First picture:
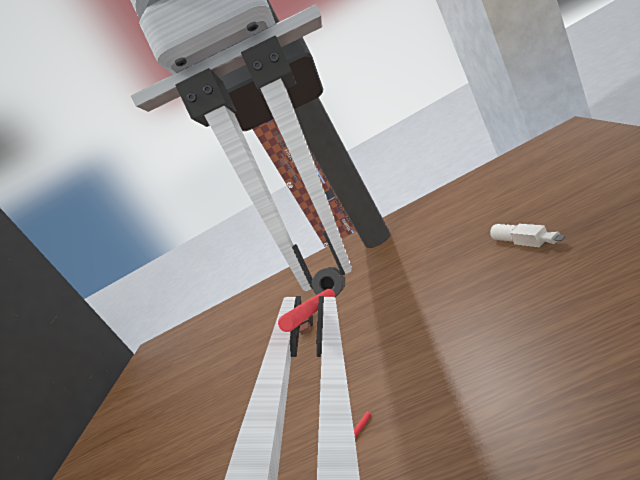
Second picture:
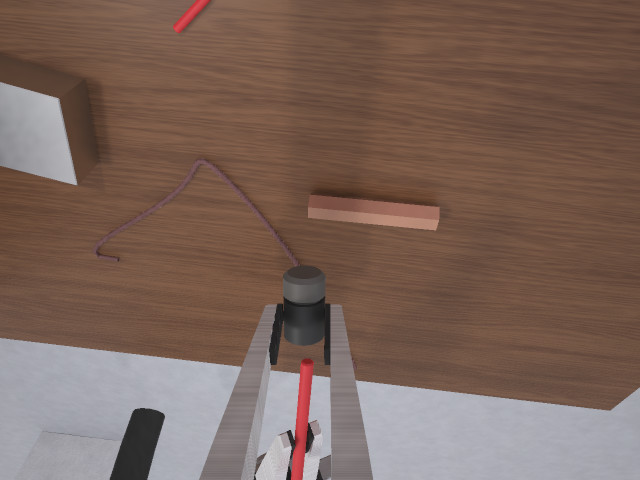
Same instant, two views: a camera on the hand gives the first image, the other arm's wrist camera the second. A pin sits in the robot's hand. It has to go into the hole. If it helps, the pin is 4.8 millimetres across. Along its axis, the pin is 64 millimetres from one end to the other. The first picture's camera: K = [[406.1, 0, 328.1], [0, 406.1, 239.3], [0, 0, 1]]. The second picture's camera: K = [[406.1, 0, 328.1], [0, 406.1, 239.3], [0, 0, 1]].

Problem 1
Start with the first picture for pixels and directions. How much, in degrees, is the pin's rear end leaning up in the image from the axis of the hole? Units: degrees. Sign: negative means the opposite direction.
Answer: -1
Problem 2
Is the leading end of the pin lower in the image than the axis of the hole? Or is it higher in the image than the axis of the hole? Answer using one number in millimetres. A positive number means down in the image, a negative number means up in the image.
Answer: 3
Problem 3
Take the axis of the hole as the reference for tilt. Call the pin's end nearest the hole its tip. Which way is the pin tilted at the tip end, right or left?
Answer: Right
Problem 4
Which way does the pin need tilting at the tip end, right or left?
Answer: Left
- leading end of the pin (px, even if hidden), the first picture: (329, 294)
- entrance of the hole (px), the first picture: (327, 283)
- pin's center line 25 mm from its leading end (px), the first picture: (316, 302)
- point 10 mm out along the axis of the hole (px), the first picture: (324, 285)
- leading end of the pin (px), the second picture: (307, 361)
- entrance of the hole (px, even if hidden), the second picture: (304, 334)
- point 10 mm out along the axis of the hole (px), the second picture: (304, 359)
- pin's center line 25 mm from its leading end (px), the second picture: (302, 415)
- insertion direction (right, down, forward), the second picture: [0.02, -0.95, -0.32]
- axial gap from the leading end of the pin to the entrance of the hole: 14 mm
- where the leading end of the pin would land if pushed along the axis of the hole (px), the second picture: (307, 328)
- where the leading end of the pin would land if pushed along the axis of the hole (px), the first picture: (332, 291)
